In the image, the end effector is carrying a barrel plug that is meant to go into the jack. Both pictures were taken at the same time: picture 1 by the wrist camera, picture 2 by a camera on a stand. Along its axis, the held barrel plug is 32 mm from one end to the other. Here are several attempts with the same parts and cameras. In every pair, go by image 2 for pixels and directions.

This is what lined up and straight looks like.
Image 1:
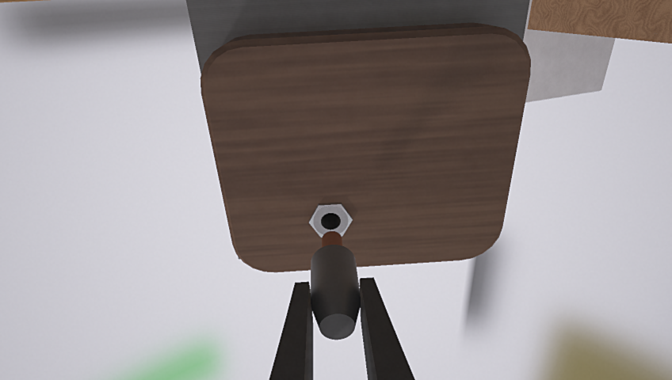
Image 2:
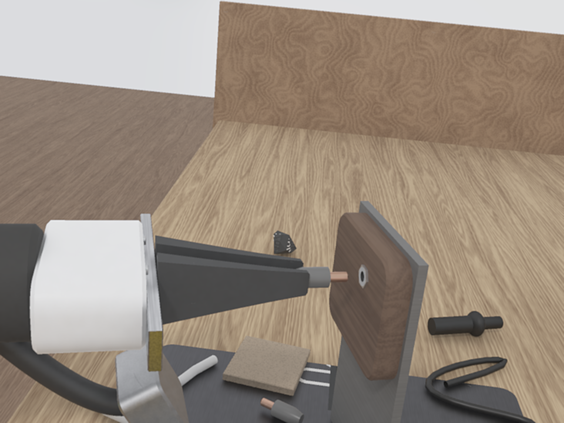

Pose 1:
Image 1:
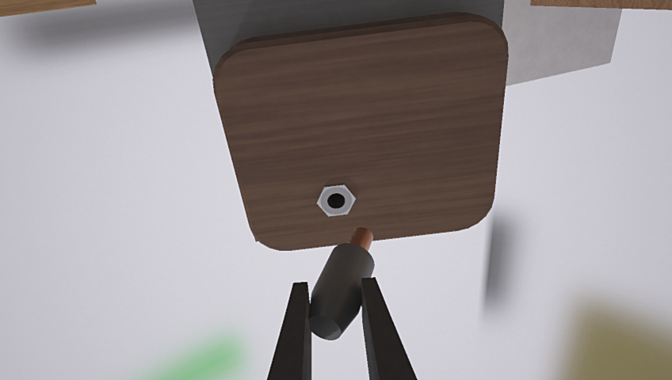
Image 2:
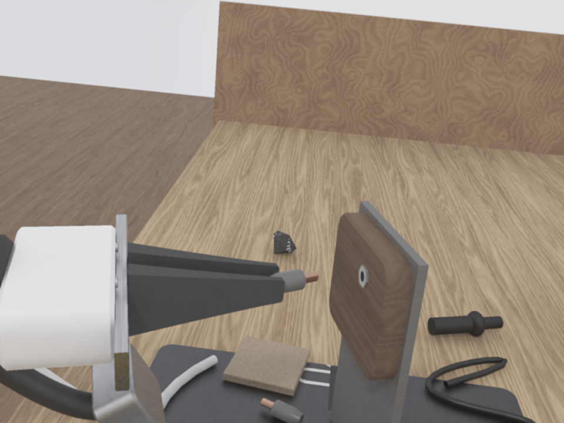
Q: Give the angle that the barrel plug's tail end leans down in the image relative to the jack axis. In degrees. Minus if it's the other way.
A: 8
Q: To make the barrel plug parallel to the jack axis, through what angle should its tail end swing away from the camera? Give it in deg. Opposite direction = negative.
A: 20
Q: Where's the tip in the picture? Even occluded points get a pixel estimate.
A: [316, 276]
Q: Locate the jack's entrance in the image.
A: [362, 276]
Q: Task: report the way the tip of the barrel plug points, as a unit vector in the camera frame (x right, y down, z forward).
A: [0.82, -0.10, 0.56]

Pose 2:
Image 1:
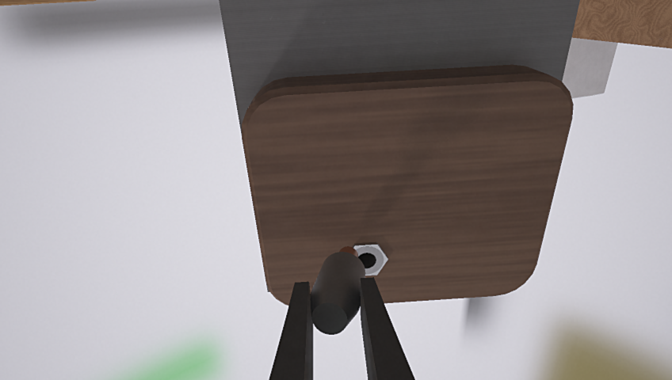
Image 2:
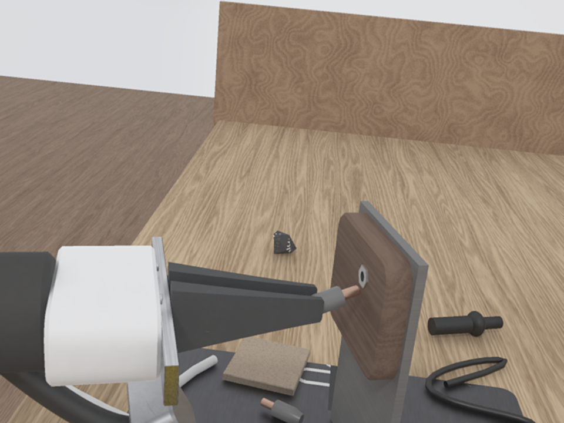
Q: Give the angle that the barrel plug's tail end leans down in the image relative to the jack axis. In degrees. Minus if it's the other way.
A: 17
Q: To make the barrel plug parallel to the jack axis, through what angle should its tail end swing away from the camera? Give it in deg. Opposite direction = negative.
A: 4
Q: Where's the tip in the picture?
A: [358, 289]
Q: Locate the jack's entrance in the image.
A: [362, 276]
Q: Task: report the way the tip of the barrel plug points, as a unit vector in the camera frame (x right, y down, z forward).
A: [0.91, -0.27, 0.31]
